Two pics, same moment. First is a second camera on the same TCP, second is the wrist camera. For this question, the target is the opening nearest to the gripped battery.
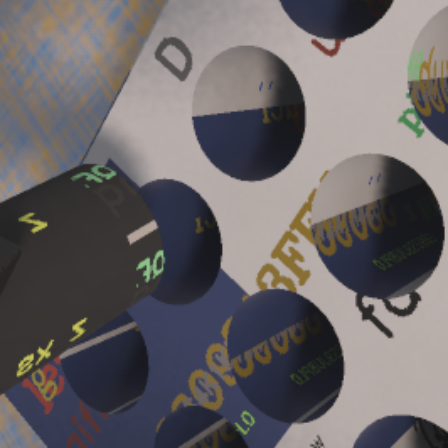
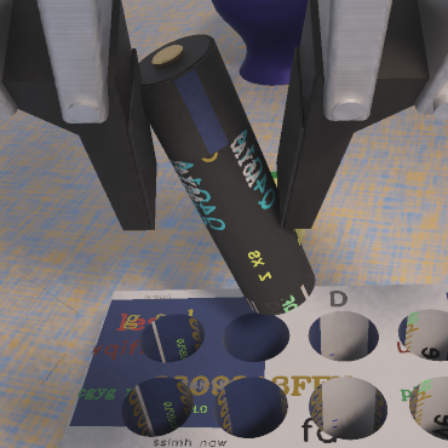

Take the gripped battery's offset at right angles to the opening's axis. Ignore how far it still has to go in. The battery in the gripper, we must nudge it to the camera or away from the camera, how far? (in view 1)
Away from the camera, 7 mm.

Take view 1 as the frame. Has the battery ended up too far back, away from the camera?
No

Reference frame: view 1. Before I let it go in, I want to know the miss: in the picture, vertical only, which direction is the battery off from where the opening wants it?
Up

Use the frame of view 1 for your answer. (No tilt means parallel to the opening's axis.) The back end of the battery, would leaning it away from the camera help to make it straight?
No

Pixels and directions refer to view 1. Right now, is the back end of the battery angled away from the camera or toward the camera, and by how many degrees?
Away from the camera, 10 degrees

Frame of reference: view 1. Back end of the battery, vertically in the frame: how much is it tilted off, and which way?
12°, down
